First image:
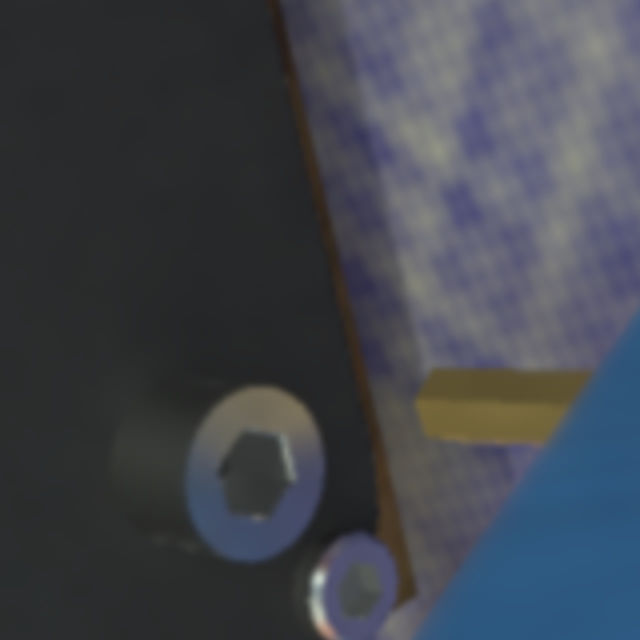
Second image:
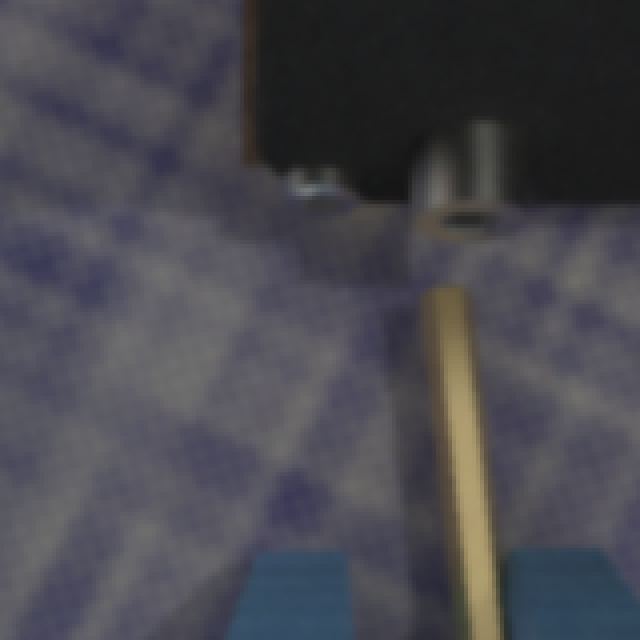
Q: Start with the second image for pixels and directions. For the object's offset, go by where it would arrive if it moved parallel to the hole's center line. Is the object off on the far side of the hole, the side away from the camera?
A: Yes
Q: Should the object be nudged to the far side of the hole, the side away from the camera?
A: No
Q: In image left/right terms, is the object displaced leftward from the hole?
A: Yes
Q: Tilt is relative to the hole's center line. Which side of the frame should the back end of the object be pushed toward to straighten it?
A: Left
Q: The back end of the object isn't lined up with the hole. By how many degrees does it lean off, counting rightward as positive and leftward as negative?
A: +5°
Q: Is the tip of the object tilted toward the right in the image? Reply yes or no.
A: no
